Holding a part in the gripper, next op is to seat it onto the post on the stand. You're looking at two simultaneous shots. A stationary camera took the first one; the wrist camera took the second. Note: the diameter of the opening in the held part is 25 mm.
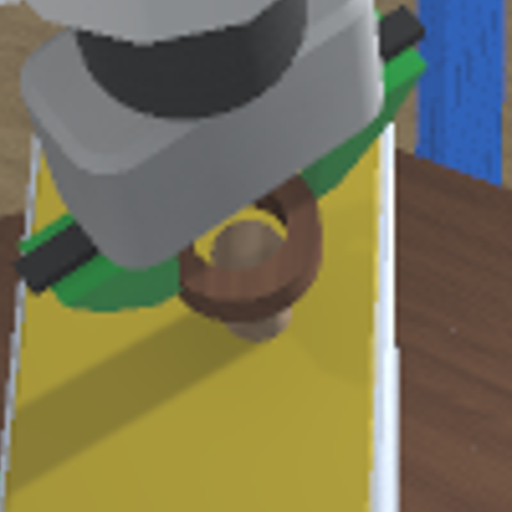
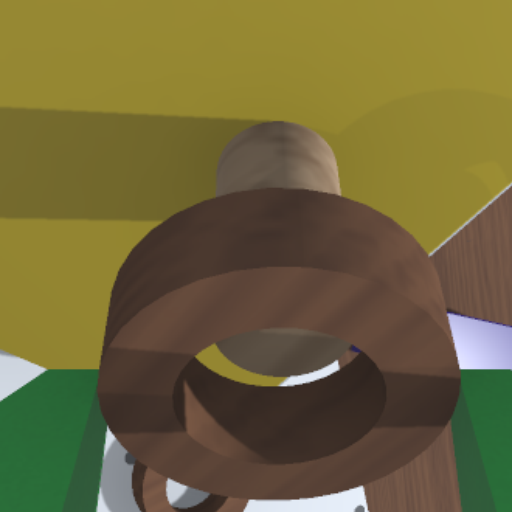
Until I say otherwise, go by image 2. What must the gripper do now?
It's lined up and straight, so guide it straight on.
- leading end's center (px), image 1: [241, 249]
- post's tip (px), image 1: [247, 251]
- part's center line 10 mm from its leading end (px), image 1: [238, 231]
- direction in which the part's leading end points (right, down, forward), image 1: [0.17, 0.46, 0.87]
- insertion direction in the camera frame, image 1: [0.17, 0.46, 0.87]
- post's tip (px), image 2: [284, 328]
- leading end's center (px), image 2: [276, 323]
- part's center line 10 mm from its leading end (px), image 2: [279, 382]
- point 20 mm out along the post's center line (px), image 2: [290, 454]
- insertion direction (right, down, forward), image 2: [-0.03, -0.75, 0.67]
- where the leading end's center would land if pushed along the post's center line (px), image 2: [276, 321]
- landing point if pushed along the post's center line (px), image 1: [241, 250]

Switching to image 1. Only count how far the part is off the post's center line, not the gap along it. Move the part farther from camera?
No

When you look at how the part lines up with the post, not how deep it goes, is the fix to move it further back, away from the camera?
No

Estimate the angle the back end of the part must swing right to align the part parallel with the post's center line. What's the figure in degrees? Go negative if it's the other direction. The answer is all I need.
0.0
